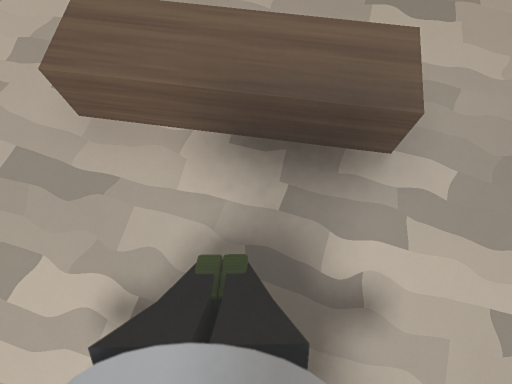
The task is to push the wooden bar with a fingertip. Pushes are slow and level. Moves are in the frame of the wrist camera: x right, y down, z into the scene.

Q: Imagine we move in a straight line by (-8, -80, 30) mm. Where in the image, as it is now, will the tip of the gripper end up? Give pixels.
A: (212, 69)

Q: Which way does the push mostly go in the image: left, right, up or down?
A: up

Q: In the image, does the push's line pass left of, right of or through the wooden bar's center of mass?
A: Left of it

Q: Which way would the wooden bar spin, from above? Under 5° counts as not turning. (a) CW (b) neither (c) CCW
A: a
